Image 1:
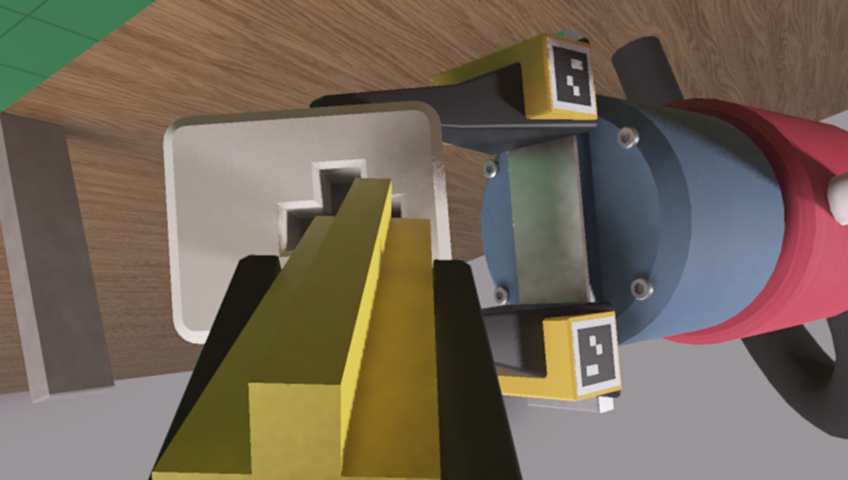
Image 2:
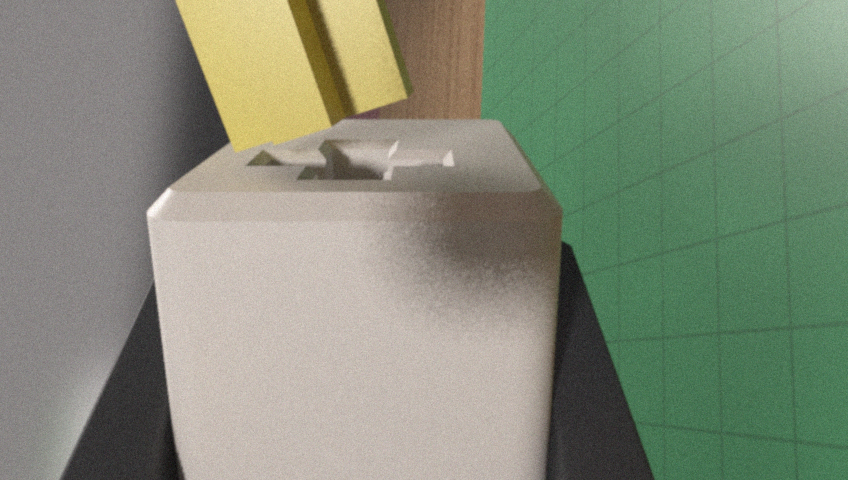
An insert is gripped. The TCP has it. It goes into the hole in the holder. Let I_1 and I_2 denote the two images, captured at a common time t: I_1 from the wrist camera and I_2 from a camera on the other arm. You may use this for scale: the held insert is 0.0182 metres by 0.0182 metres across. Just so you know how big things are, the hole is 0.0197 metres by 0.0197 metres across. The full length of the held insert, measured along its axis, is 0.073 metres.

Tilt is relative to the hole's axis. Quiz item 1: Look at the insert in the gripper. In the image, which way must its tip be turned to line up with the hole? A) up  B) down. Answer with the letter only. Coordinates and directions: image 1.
B

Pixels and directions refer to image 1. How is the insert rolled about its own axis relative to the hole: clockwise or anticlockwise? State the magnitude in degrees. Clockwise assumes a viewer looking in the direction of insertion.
Clockwise, 6°

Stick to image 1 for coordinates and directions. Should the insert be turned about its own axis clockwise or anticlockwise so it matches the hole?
Anticlockwise

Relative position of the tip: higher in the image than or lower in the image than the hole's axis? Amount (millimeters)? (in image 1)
Lower, 1.8 mm

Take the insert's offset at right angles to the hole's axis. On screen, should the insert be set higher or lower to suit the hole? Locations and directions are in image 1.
higher

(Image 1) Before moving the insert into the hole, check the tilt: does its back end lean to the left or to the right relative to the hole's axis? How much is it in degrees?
Left, 1°

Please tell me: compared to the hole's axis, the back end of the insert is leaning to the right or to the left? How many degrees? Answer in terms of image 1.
Left, 1°

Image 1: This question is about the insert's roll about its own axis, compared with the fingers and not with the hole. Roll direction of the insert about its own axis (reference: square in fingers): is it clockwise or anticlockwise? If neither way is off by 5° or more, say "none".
none

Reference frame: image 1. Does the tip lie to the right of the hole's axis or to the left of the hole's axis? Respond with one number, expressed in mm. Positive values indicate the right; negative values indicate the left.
5.2

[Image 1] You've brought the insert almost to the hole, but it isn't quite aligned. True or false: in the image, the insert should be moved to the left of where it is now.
True

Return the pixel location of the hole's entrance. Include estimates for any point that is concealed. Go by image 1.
x=343, y=225

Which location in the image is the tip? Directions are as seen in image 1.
x=373, y=234

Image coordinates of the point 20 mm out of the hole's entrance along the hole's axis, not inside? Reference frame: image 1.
x=330, y=214

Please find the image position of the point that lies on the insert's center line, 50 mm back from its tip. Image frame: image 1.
x=337, y=364

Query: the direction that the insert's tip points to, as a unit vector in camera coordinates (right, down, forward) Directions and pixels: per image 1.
[0.00, -0.25, 0.97]

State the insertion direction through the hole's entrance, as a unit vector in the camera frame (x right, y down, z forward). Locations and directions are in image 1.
[-0.02, 0.06, 1.00]

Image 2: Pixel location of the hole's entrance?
x=353, y=157

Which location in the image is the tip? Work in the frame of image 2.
x=325, y=121

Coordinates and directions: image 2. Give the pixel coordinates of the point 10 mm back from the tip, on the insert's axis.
x=291, y=23

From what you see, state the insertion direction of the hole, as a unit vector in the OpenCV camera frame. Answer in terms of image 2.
[0.00, 0.95, 0.31]

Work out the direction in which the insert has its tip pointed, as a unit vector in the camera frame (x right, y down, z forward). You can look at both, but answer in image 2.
[0.31, 0.92, 0.25]

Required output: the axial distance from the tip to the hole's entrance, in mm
4.6 mm

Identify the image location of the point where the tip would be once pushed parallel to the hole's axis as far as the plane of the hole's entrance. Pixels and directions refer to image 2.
x=327, y=167

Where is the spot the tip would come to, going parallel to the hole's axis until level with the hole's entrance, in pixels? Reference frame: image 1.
x=374, y=236
